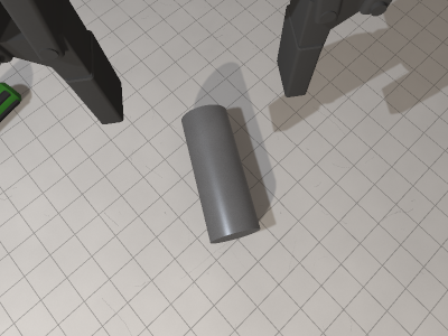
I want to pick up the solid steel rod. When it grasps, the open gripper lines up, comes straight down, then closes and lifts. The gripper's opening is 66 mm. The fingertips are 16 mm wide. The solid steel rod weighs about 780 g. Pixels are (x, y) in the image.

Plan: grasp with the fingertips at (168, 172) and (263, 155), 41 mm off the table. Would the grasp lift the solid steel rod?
No.
